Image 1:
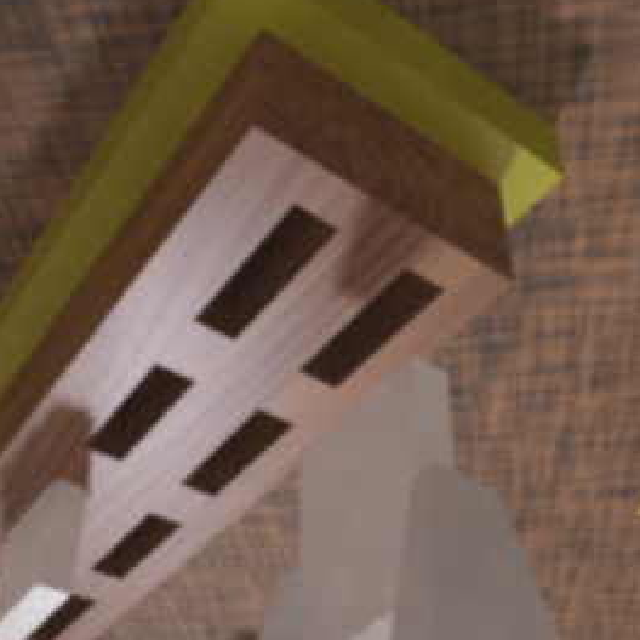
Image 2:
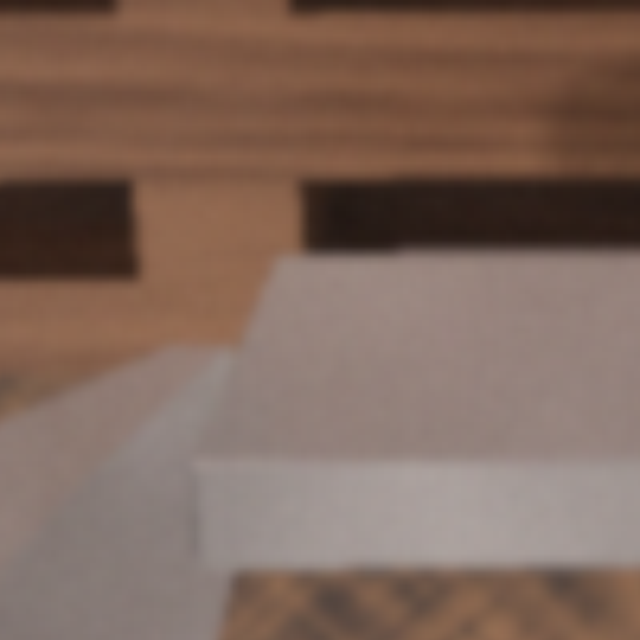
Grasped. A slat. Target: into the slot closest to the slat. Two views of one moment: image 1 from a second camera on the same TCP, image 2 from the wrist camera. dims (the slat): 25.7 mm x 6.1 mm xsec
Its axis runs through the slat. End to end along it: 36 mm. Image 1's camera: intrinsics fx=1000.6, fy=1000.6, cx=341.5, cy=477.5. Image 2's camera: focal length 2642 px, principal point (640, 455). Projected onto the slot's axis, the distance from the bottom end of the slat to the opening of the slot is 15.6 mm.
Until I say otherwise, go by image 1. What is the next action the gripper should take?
It's lined up and straight, so push it straight in.
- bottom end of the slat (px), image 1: (370, 412)
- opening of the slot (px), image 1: (368, 332)
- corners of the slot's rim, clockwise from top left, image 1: (297, 370), (406, 267), (446, 290), (335, 388)
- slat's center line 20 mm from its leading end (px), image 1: (373, 531)
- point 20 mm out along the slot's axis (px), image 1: (371, 437)
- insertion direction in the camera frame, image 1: [0.00, -0.82, 0.58]
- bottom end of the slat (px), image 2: (479, 298)
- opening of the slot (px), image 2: (492, 227)
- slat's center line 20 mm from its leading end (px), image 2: (458, 407)
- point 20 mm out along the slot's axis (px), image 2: (475, 320)
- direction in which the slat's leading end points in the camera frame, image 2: [0.00, -0.37, 0.93]
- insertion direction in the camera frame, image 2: [0.00, -0.37, 0.93]
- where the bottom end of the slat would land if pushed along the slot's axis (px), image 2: (492, 227)
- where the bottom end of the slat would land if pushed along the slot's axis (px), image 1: (368, 332)
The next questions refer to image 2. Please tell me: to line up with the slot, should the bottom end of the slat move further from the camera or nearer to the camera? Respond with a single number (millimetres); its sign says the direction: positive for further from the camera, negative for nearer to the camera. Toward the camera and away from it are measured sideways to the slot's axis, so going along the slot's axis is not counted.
0.0
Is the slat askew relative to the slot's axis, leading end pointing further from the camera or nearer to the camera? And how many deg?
0°
